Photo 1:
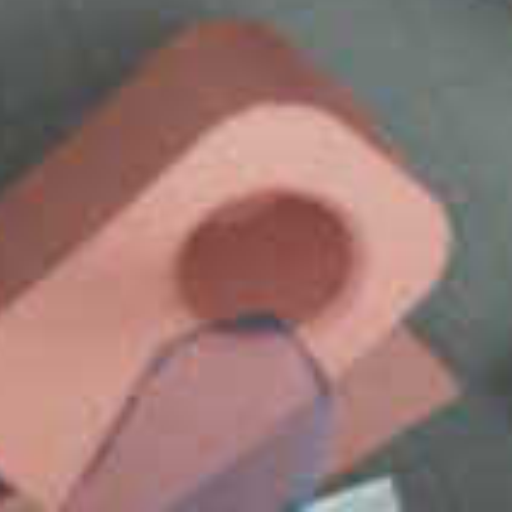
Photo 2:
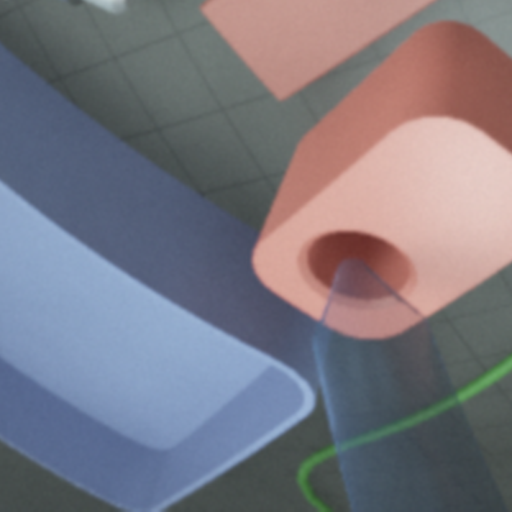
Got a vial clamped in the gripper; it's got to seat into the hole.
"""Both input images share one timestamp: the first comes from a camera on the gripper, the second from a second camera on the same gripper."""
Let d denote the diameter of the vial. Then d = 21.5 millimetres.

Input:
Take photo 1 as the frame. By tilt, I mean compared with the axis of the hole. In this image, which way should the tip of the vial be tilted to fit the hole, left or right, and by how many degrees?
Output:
Left, 18 degrees
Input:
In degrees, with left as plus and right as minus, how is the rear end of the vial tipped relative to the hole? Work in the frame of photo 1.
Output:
+18°
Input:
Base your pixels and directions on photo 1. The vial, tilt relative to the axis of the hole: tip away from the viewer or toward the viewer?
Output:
Away
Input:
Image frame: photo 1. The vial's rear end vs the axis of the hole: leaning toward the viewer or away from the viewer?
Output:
Toward
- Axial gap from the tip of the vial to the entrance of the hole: 4.3 mm
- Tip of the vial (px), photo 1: (267, 327)
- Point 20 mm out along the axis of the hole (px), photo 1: (296, 348)
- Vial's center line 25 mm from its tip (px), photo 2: (378, 362)
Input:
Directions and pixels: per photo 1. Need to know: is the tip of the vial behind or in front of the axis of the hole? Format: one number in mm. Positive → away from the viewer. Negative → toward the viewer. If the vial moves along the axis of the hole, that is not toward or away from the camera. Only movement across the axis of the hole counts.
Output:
+5.6
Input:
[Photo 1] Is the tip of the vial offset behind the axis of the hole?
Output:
Yes
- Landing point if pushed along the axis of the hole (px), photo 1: (262, 312)
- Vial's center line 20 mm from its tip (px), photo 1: (234, 406)
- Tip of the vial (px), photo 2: (351, 267)
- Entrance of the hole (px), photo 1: (267, 273)
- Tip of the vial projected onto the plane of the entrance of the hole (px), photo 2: (355, 253)
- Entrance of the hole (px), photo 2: (356, 272)
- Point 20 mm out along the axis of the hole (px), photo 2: (341, 343)
